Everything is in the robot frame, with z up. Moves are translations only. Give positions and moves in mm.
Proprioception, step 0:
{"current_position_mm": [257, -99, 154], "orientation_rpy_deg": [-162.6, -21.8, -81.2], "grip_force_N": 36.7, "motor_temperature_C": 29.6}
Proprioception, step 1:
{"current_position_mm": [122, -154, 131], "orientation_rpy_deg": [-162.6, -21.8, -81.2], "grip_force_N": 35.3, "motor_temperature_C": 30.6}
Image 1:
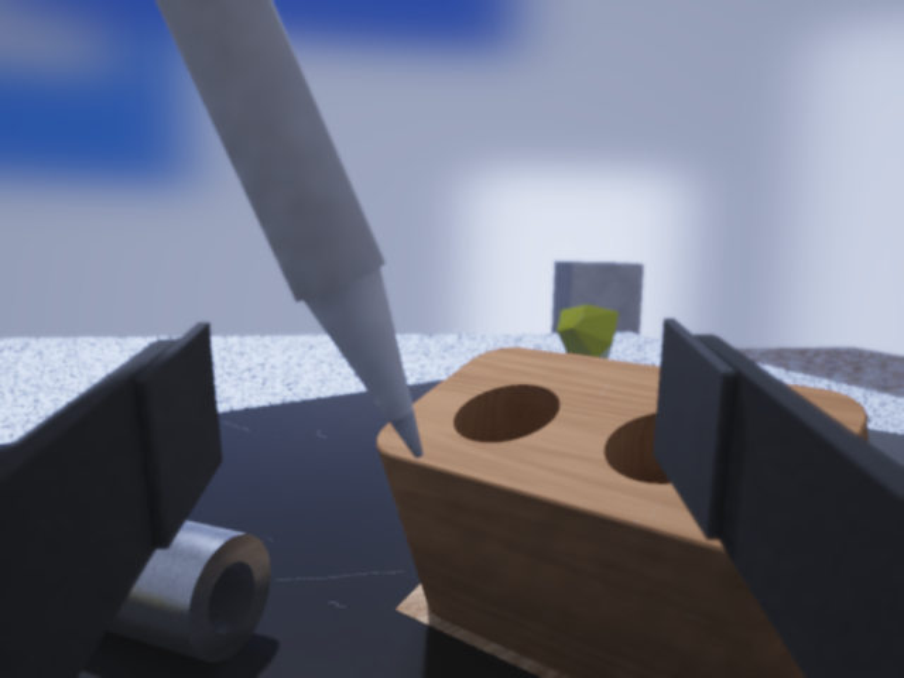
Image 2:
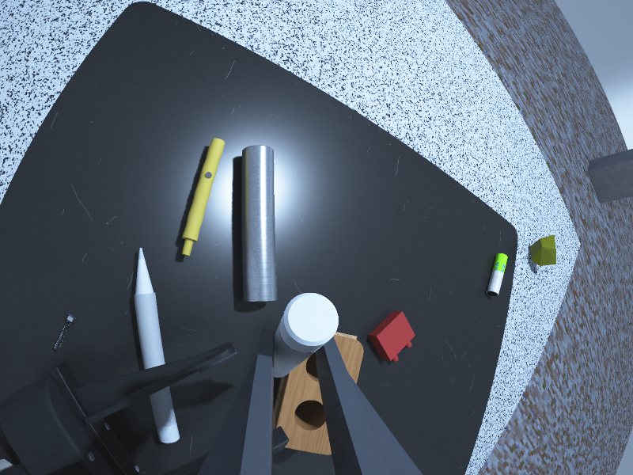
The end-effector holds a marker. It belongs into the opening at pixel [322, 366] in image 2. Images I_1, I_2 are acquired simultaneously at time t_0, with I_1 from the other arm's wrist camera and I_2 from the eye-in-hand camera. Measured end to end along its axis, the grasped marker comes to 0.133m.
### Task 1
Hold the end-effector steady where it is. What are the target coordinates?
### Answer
[122, -154, 131]
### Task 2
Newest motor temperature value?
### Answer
30.6 C
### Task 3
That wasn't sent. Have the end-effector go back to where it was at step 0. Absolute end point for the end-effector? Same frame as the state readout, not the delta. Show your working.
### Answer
Now at [122, -154, 131]
Move by [135, 55, 23]
x: 122 + 135 = 257
y: -154 + 55 = -99
z: 131 + 23 = 154
Final answer: [257, -99, 154]
